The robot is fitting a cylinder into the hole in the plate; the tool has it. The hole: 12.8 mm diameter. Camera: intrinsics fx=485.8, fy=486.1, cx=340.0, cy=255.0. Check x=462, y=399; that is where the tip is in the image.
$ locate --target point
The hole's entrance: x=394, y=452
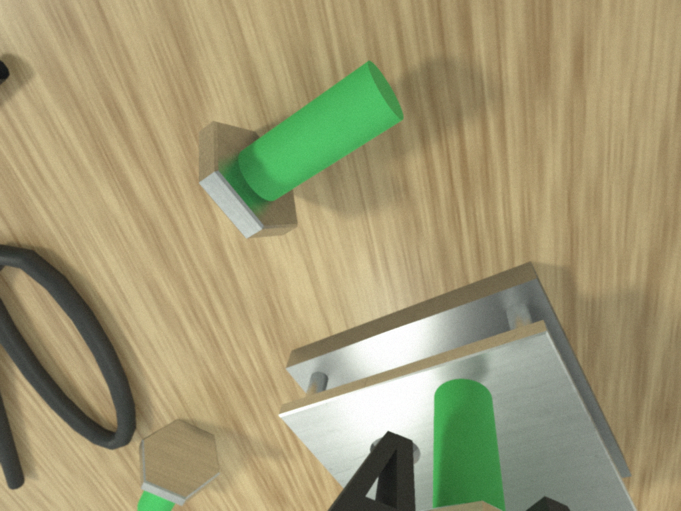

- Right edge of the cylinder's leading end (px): x=492, y=401
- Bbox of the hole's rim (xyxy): [370, 435, 420, 468]
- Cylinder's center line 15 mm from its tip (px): x=466, y=461
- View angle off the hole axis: 54°
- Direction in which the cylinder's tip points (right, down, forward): [0.17, -0.52, 0.84]
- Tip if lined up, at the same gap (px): x=393, y=469
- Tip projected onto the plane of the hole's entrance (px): x=461, y=382
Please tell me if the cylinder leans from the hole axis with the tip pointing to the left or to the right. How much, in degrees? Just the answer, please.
Right, 1°
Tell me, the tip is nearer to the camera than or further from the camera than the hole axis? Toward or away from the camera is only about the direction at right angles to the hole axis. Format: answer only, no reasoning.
Nearer
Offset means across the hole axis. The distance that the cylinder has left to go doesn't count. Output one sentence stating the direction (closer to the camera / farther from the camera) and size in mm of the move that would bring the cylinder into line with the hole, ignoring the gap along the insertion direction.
Move it 26 mm farther from the camera.
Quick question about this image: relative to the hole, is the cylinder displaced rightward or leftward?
It's displaced rightward.
